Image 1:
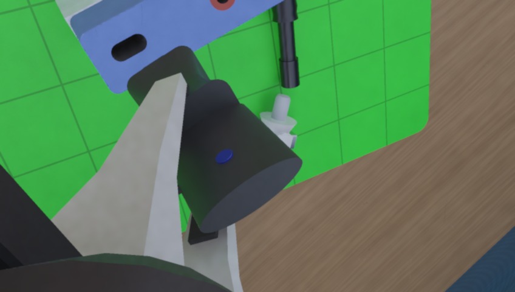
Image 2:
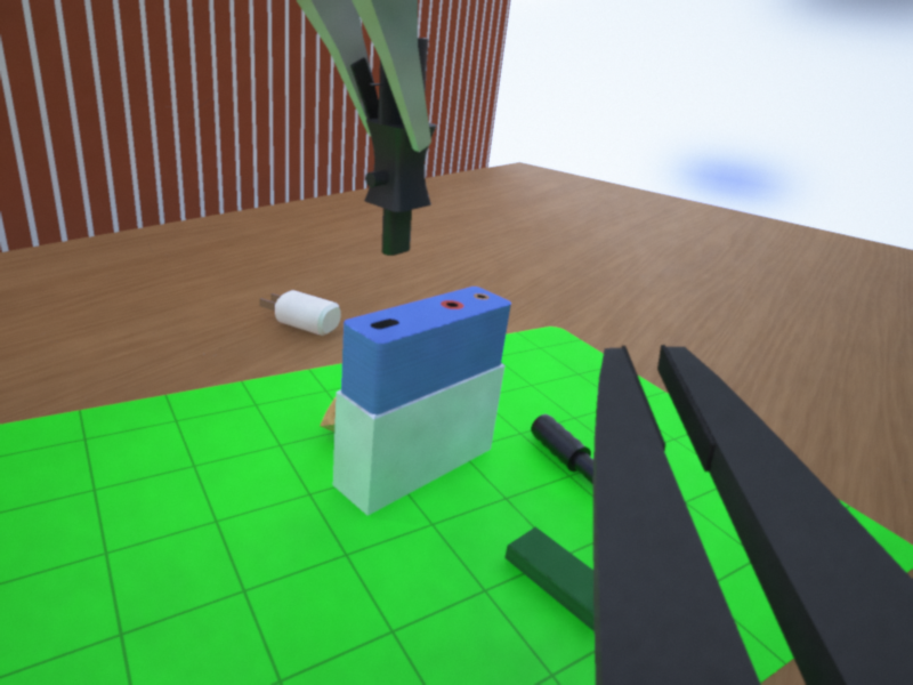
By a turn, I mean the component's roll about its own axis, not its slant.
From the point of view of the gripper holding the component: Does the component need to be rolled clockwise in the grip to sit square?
yes
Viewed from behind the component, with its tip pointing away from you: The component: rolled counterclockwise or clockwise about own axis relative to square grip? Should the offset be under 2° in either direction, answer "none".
counterclockwise
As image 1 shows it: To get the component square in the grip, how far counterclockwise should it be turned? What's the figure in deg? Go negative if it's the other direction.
-4.6
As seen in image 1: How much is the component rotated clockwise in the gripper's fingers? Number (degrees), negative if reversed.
-4.6
